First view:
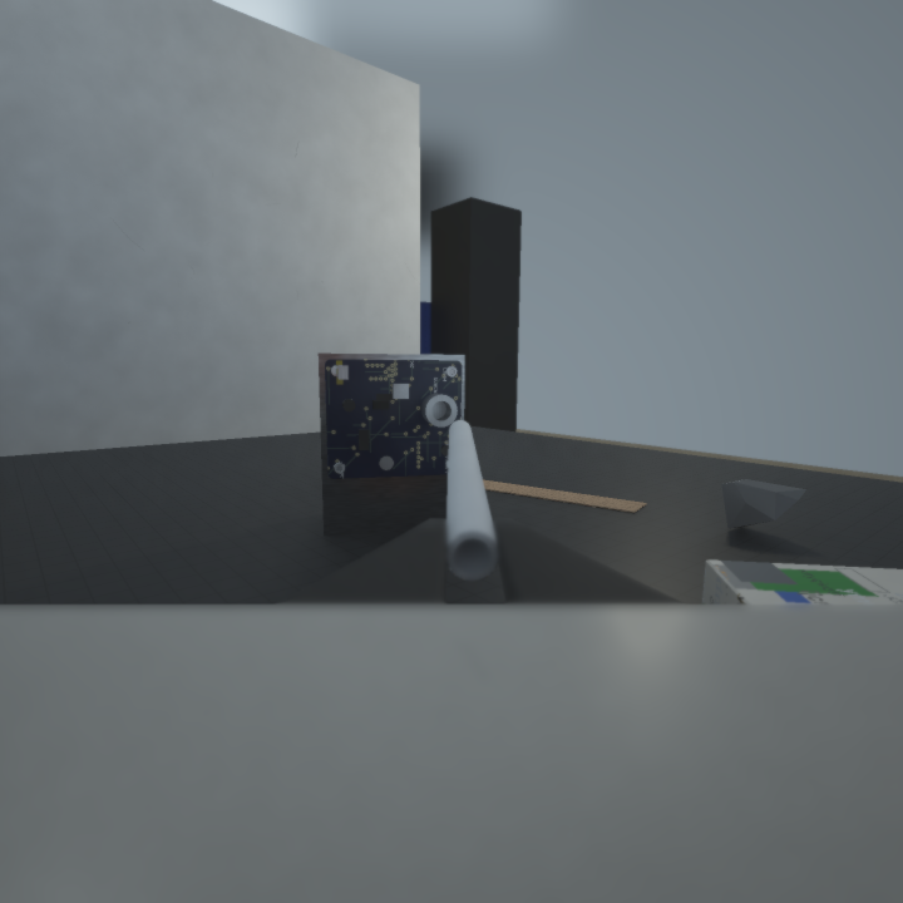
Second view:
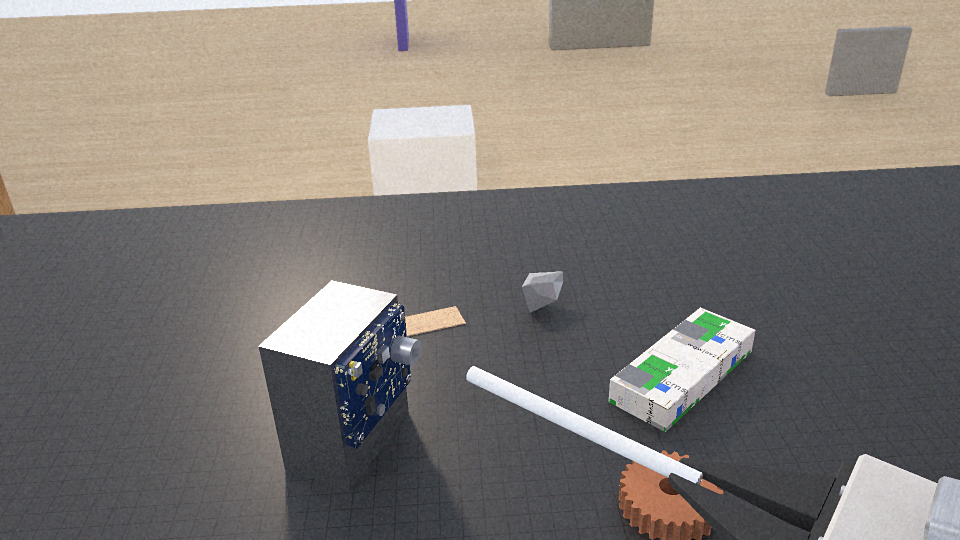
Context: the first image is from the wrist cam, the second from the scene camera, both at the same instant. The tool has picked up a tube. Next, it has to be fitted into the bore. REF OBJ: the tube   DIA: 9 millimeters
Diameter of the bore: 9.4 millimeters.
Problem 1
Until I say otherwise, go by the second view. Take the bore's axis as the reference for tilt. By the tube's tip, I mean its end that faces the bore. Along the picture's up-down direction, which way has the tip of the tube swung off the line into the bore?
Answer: Upward

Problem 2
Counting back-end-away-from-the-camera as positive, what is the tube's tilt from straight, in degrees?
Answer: -8 degrees

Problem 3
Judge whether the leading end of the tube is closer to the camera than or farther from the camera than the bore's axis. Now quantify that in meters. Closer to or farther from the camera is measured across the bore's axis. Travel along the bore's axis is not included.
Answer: Farther, 0.0039 m

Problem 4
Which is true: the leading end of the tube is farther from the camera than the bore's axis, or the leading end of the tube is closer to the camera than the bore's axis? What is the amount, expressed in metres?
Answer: Farther, 0.0039 m

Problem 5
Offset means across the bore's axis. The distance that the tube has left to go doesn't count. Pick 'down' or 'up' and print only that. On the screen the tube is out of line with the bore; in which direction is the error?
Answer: down
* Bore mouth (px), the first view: [441, 411]
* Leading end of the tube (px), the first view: [460, 431]
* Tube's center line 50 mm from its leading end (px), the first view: [462, 455]
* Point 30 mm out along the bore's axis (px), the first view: [456, 416]
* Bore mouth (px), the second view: [415, 353]
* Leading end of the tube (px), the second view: [471, 373]
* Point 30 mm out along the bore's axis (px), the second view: [463, 364]
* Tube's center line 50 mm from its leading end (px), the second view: [546, 409]
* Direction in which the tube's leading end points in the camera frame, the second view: [-0.81, -0.31, 0.50]
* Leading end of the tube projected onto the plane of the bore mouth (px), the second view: [416, 360]
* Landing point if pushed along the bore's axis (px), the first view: [442, 422]

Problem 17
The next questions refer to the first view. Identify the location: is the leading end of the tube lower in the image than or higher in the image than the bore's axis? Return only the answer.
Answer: Lower

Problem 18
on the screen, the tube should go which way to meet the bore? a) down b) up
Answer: b

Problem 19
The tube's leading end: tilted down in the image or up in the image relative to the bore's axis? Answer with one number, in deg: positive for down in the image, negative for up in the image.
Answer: -2

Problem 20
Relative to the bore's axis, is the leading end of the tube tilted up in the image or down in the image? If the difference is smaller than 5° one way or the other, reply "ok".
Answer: ok
